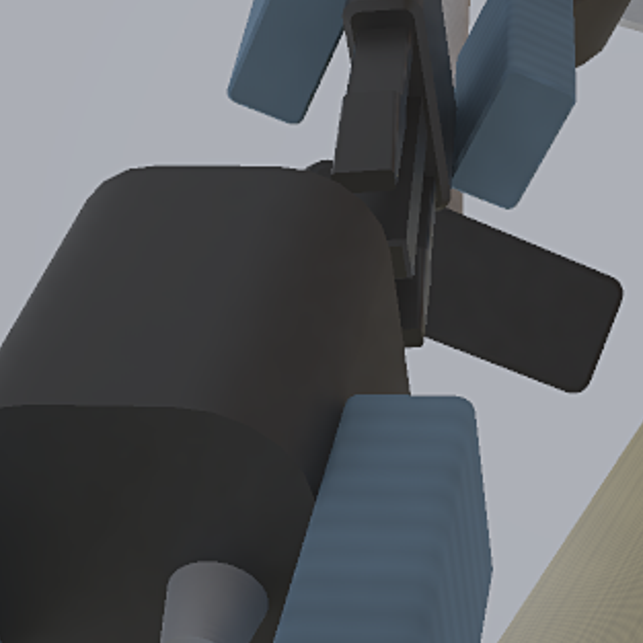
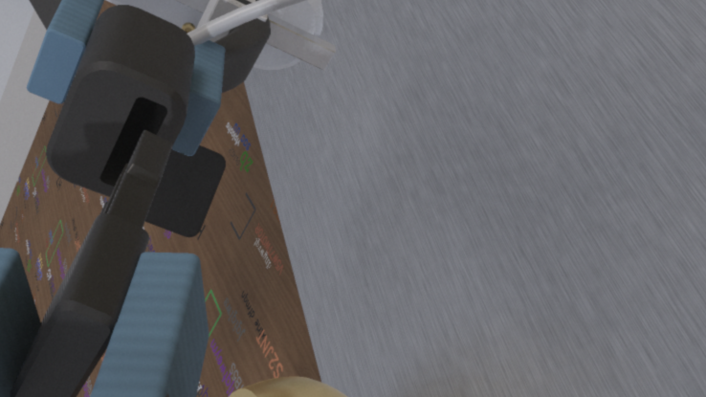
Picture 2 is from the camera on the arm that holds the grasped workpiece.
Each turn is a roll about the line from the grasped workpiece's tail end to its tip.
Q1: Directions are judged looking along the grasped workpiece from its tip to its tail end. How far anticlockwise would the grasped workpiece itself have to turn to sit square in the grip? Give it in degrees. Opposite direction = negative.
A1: -31
